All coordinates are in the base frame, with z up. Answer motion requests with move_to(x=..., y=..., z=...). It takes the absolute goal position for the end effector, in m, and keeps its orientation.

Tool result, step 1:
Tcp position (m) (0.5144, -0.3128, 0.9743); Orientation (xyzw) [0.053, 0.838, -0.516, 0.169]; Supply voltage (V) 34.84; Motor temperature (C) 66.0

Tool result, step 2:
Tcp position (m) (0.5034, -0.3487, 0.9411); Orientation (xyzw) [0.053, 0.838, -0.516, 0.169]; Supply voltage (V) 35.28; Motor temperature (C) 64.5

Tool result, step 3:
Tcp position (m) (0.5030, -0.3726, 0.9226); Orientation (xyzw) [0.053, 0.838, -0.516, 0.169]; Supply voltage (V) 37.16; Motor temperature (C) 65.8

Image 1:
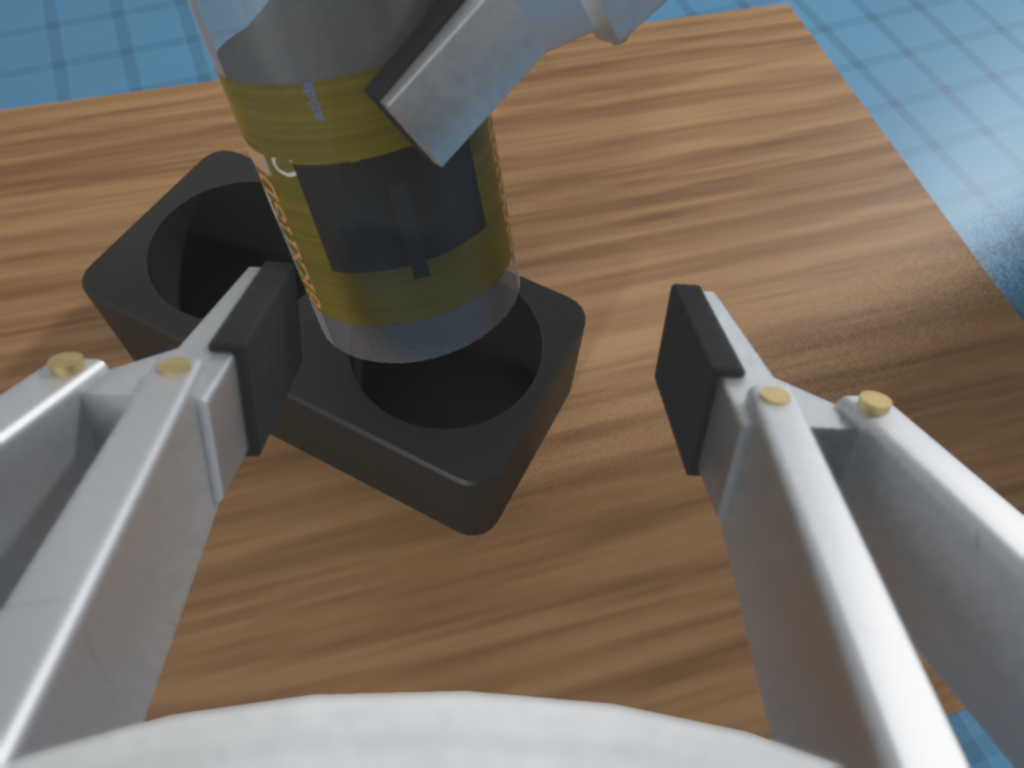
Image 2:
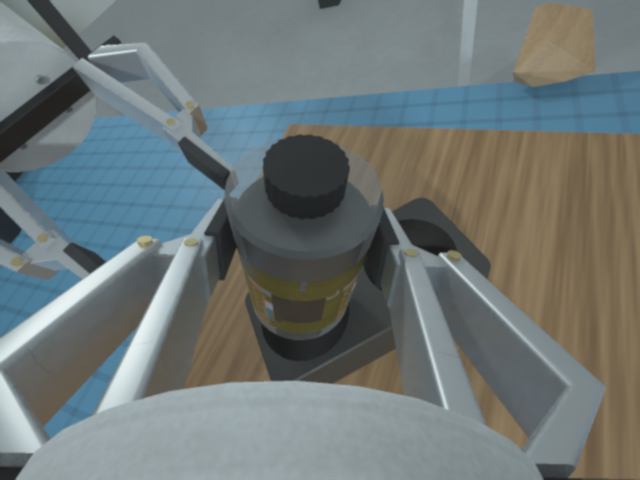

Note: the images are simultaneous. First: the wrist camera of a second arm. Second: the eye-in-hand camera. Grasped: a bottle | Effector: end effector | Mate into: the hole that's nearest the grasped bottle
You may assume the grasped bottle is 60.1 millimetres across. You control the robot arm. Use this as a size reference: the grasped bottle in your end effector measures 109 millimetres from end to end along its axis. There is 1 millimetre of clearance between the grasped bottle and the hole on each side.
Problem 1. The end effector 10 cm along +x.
move_to(x=0.6030, y=-0.3726, z=0.9226)

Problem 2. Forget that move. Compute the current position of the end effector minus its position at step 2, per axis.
(-0.0004, -0.0239, -0.0185)

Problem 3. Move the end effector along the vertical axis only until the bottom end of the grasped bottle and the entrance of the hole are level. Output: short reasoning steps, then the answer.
Now at (0.5030, -0.3726, 0.9226)
Move by (0.0000, 0.0000, -0.0219)
x: 0.5030 + 0.0000 = 0.5030
y: -0.3726 + 0.0000 = -0.3726
z: 0.9226 - 0.0219 = 0.9007
So: move_to(x=0.5030, y=-0.3726, z=0.9007)
